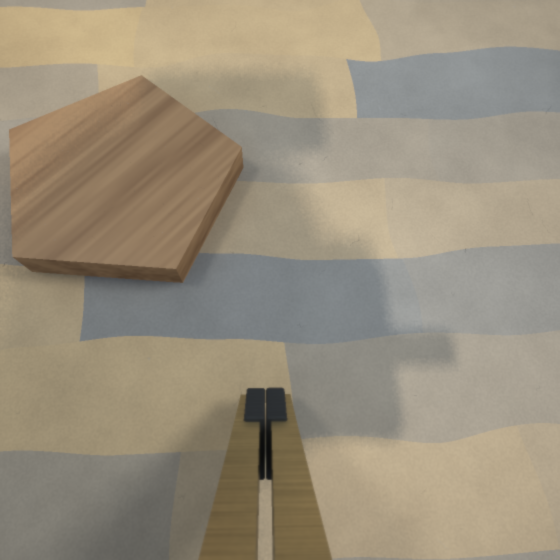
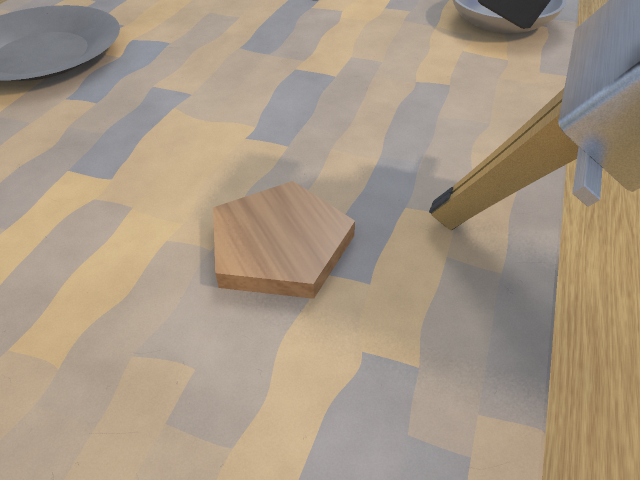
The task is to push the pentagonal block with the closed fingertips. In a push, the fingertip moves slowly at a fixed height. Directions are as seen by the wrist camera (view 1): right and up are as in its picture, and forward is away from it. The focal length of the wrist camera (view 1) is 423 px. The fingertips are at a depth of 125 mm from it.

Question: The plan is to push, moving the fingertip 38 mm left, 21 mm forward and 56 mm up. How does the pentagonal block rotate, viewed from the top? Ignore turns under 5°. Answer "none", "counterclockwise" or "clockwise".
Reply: none

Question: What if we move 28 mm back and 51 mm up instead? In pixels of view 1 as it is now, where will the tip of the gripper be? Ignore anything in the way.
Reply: (261, 234)

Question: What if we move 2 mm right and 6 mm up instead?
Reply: (272, 396)
